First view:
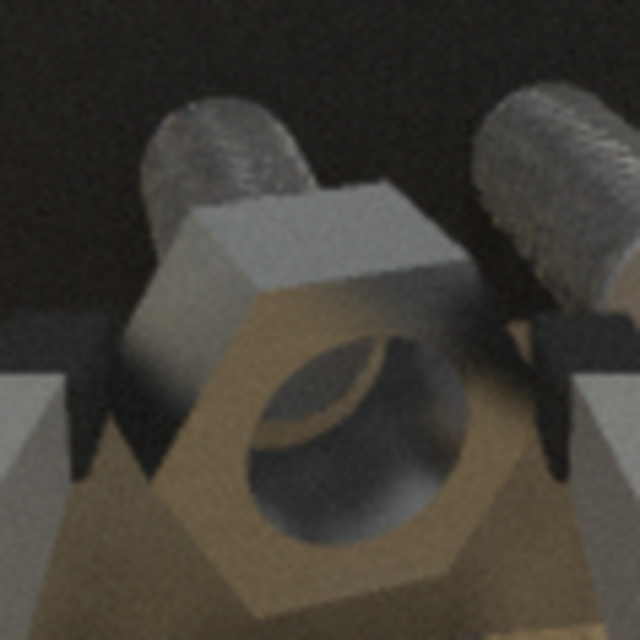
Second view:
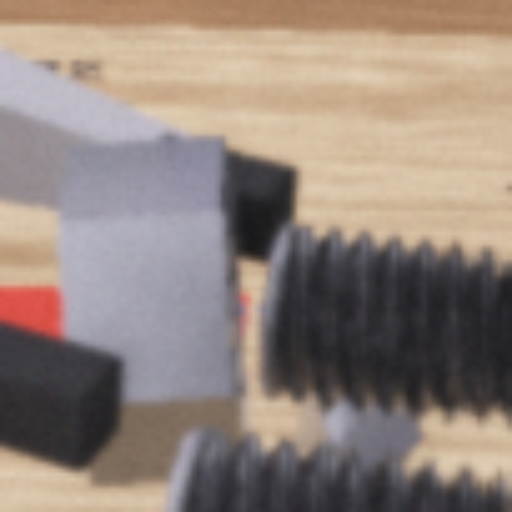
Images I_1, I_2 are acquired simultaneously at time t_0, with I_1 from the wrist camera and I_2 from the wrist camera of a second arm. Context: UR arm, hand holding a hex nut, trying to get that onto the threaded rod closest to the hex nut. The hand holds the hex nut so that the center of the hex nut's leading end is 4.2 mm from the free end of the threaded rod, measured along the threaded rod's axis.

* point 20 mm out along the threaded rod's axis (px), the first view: [314, 427]
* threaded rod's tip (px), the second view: [276, 310]
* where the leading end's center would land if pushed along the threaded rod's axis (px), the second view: [276, 310]
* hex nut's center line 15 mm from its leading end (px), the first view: [350, 432]
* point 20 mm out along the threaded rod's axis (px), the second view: [96, 288]
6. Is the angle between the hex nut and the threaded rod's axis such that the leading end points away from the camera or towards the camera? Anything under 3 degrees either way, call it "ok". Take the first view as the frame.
towards
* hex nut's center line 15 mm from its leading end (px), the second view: [98, 314]
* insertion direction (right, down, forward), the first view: [-0.17, -0.41, 0.90]
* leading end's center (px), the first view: [286, 353]
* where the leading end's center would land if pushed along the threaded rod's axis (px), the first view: [280, 335]
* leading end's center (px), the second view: [237, 305]
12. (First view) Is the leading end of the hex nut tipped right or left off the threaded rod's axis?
left
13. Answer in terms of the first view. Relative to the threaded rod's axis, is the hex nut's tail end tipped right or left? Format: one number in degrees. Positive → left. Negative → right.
-11
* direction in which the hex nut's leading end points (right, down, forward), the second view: [0.99, -0.07, -0.09]
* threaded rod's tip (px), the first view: [280, 336]
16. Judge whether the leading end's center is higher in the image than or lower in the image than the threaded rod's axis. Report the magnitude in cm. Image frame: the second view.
higher, 0.01 cm
